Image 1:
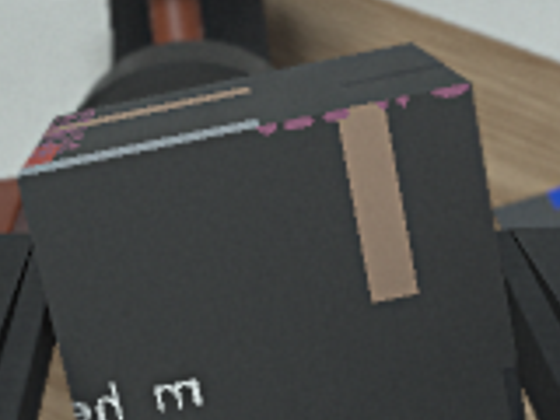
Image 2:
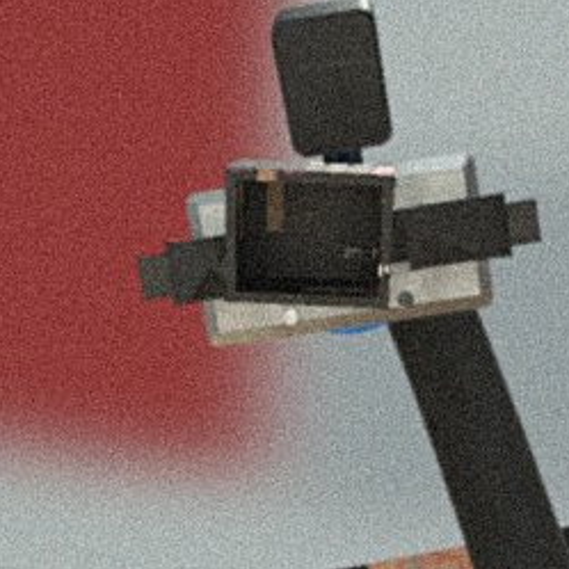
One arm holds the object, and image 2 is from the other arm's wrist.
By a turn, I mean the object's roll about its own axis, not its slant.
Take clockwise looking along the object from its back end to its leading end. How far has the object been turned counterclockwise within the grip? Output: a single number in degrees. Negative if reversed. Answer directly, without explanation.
11
